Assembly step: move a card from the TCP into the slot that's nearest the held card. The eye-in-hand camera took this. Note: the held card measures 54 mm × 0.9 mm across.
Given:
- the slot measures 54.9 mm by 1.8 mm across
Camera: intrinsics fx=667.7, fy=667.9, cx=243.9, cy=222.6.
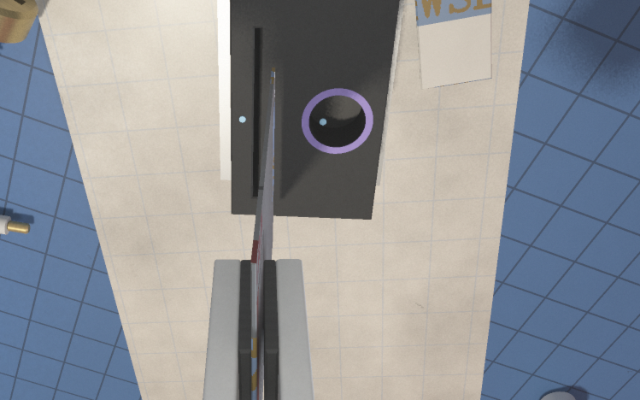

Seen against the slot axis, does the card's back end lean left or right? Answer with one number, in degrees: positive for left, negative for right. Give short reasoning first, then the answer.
Tip at (272, 159)
50 mm back along its center line: (264, 264)
If it were straight, that would be at (265, 265)
The difference has a component of 1.3 px left
At about 4.54 px/mm, that's 1.3 / 4.54 = 0.3 mm
Its back end leans asin(0.3 / 50) = 0° that way
Answer: 0

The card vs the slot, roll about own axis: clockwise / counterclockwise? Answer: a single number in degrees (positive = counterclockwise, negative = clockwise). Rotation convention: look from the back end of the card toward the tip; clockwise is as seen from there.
+1

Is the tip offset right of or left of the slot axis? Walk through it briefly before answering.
Tip at (272, 159), slot at (256, 119)
Gap along the axis ≈ 17.0 mm
Pushed straight in, it lands at (274, 133)
Its miss has a component of 19.1 px right
Scale that way ≈ 3.3 px/mm
Offset = 19.1 / 3.3 = 5.8 mm
Answer: Right

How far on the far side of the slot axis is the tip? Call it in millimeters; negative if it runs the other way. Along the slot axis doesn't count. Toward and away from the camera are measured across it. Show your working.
Tip at (272, 159), slot at (256, 119)
Gap along the axis ≈ 17.0 mm
Pushed straight in, it lands at (274, 133)
Its miss has a component of 11.9 px away from the camera
Scale that way ≈ 3.02 px/mm
Offset = 11.9 / 3.02 = 3.9 mm
Answer: +3.9

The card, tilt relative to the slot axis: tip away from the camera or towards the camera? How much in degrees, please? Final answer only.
0°

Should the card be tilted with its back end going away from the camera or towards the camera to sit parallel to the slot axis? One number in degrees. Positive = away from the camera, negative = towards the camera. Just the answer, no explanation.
0
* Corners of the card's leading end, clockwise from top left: (271, 72), (275, 72), (273, 234), (270, 234)
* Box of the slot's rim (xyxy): [252, 30, 260, 196]
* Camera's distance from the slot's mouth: 20.4 cm
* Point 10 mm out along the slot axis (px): (254, 133)
